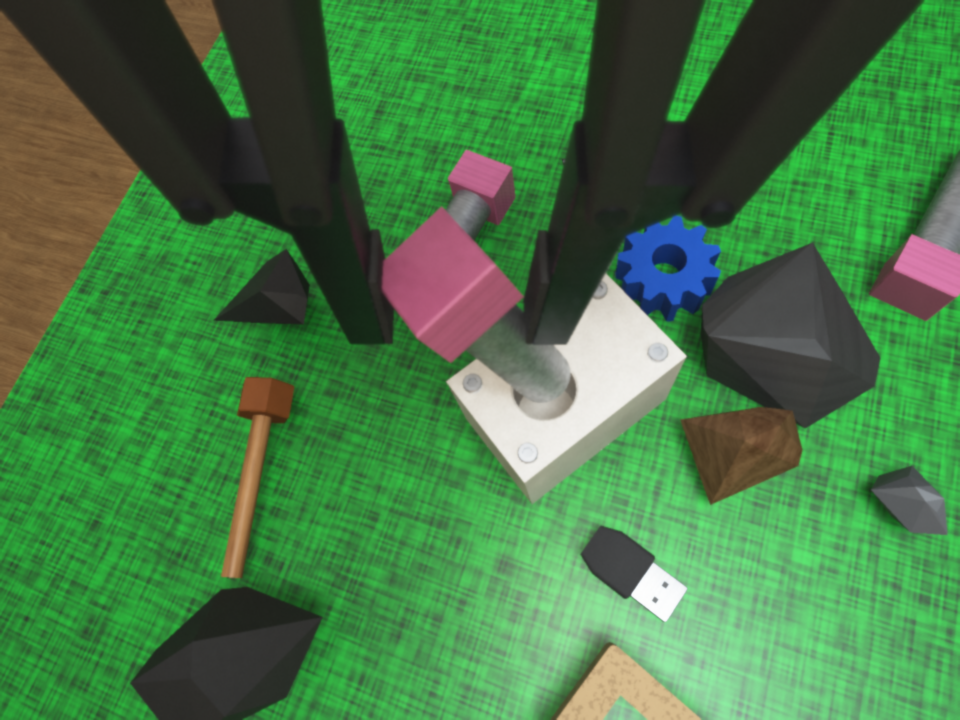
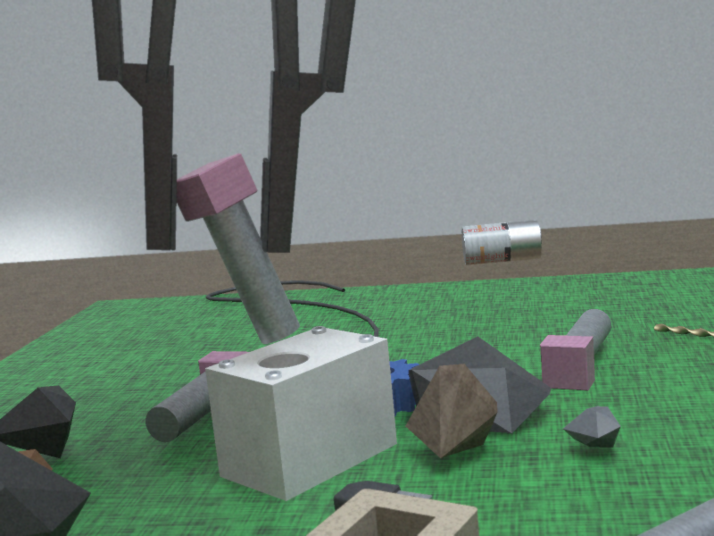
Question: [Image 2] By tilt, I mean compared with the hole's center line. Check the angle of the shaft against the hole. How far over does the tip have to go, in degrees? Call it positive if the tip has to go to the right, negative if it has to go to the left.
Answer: -18°

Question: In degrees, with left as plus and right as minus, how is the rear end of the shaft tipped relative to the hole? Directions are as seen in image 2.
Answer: +18°

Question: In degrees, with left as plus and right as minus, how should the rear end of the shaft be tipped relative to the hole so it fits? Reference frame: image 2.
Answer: -18°
